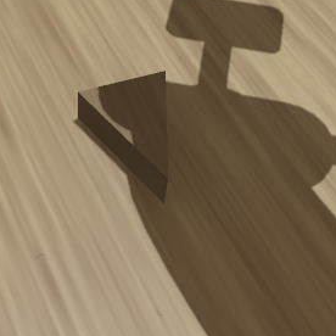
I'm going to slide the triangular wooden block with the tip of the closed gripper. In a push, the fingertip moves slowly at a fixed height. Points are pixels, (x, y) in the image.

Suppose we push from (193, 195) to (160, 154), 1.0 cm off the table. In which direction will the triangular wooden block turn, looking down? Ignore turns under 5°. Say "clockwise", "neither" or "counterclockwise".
clockwise
